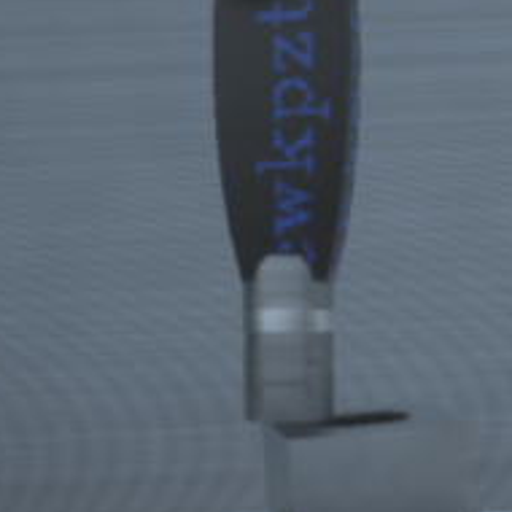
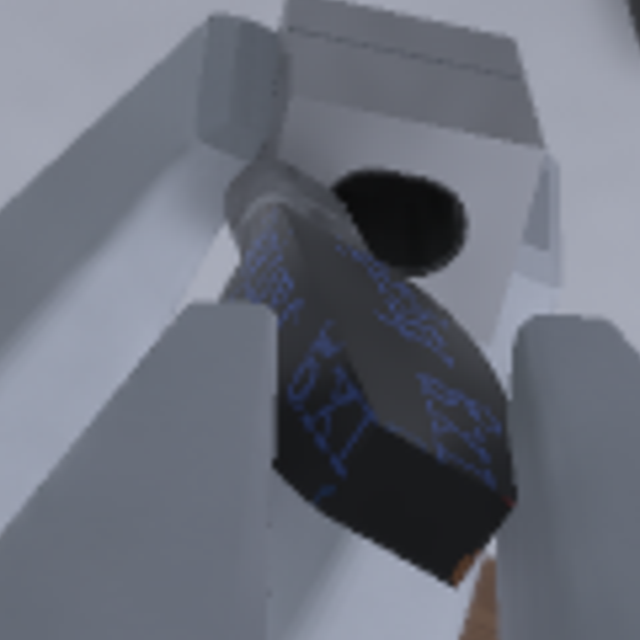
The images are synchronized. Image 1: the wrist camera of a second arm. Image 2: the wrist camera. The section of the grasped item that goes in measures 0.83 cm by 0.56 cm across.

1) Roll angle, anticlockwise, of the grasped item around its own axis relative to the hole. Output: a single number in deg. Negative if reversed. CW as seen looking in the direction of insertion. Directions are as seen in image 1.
-20.6

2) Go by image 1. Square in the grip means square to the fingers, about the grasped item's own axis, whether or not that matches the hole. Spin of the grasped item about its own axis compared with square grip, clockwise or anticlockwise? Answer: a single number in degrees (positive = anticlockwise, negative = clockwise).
-30.7

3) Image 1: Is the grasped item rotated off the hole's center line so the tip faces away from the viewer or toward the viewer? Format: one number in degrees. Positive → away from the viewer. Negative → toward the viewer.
-7.7

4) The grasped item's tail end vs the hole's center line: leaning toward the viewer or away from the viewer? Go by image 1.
away

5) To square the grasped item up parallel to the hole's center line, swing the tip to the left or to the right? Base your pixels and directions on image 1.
right

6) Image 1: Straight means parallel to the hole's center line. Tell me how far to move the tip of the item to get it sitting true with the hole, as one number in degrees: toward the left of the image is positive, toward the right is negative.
-3.6°

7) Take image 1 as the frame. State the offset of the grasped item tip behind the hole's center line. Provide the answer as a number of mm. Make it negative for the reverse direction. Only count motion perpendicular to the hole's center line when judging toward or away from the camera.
-2

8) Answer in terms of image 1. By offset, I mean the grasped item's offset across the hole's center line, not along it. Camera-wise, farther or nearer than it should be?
Nearer

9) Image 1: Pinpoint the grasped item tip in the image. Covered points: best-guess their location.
[289, 420]

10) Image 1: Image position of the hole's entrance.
[360, 419]

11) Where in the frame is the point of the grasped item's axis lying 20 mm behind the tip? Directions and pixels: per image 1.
[288, 195]

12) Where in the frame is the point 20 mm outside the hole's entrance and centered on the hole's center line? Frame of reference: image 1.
[348, 196]

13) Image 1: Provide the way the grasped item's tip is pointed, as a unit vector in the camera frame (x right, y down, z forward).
[0.00, 0.99, 0.14]

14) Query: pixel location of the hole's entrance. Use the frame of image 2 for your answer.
[393, 223]

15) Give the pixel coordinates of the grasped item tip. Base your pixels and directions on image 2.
[285, 212]

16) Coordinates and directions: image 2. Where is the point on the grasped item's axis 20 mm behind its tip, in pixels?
[328, 308]

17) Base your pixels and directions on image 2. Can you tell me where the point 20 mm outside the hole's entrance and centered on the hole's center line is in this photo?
[408, 352]

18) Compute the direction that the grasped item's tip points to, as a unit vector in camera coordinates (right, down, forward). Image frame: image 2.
[-0.12, -0.33, 0.93]

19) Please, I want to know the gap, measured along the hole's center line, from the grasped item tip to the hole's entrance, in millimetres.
1

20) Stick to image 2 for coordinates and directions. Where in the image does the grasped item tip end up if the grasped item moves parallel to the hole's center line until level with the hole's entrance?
[285, 209]

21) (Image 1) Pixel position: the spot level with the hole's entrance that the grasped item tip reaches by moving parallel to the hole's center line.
[289, 427]

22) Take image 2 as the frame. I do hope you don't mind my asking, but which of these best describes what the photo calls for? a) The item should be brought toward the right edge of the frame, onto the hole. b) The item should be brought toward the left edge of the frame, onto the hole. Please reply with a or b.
a
